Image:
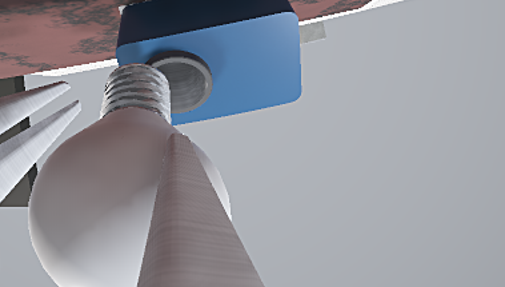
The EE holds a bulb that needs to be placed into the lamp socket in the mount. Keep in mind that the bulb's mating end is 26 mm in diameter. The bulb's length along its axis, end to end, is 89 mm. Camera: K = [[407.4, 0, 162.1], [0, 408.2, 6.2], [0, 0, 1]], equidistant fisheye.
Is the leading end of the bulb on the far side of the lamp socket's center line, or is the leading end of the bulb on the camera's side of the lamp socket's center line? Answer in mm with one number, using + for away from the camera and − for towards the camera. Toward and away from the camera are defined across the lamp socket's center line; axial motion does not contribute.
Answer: -9.0
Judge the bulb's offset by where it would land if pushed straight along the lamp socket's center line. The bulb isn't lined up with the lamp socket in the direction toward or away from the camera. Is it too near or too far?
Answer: Too near
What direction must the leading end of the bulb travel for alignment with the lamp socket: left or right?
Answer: Right
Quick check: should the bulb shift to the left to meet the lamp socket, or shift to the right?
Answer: It should shift to the right.
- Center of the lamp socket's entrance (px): x=175, y=87
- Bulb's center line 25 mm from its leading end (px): x=134, y=132
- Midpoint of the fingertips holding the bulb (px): x=135, y=198
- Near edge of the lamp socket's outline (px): x=176, y=62
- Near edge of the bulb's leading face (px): x=136, y=63
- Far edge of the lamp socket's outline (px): x=174, y=110
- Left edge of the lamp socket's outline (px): x=144, y=87
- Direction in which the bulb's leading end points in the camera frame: [-0.01, -0.48, 0.88]
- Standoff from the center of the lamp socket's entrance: 10.7 mm
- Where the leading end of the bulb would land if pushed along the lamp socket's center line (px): x=138, y=70
